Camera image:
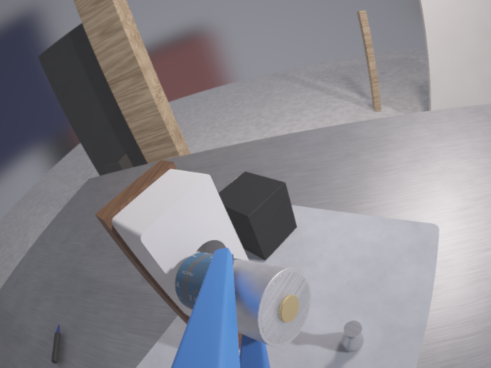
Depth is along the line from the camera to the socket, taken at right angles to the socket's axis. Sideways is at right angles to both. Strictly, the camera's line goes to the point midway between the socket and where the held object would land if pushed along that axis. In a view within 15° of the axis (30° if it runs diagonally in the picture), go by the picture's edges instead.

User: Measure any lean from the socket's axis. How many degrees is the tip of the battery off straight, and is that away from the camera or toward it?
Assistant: 14°, away from the camera
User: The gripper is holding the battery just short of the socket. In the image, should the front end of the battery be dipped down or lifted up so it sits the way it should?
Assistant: up
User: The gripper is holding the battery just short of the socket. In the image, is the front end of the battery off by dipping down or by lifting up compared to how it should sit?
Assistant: down
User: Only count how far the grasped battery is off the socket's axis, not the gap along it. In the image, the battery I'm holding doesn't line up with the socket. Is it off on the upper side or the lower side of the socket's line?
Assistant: lower
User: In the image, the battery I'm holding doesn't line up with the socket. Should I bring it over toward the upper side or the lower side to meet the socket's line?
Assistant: upper
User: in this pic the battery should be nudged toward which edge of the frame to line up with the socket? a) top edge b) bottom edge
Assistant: a
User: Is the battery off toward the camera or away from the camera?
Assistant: toward the camera
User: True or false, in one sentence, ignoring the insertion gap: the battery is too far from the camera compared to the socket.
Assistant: False, it is not too far from the camera.
